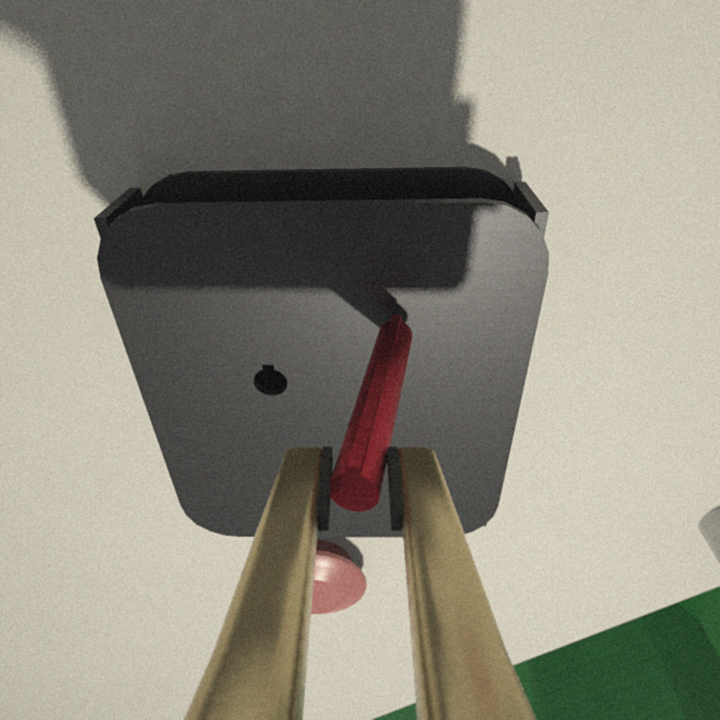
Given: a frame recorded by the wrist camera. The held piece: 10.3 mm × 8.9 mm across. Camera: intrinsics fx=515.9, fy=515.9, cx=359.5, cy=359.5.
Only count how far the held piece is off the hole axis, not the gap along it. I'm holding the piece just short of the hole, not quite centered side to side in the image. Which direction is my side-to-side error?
Rightward.
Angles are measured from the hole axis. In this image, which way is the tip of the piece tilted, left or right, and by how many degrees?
Right, 10 degrees
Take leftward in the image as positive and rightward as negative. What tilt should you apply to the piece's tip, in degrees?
10°
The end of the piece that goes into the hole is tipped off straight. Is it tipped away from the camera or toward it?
away
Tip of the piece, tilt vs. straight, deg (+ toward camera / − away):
-3°
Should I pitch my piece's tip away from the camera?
No.
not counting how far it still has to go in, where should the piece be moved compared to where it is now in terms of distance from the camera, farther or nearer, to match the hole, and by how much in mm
farther, 25 mm
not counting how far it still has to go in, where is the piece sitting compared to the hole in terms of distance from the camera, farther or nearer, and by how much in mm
nearer, 25 mm
